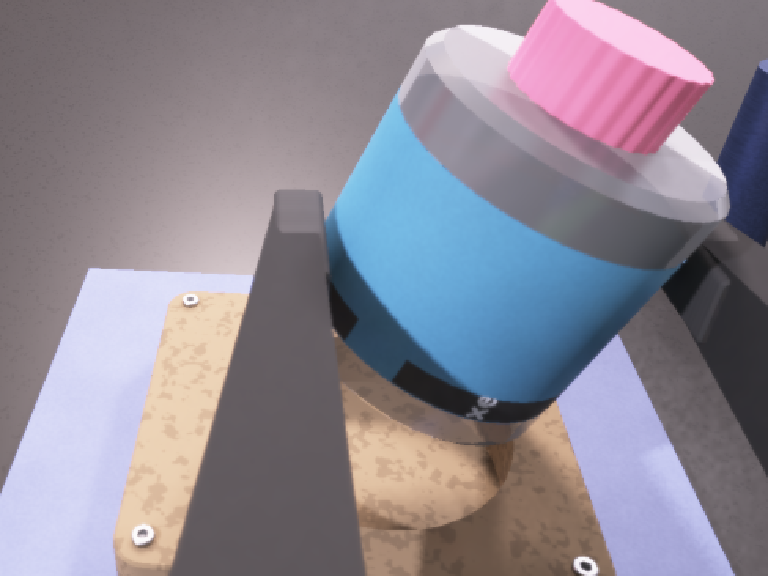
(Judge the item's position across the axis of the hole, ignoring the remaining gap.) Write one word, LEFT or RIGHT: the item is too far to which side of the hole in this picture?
RIGHT

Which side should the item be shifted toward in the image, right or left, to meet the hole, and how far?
Left, 4 mm

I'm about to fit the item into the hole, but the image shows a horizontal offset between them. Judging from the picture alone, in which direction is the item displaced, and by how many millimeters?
Right, 4 mm.

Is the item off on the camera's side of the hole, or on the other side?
the other side

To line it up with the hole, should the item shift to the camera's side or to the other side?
the camera's side

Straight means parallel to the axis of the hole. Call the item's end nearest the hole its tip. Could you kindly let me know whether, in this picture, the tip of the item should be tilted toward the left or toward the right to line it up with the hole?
The tip should be tilted toward the right.
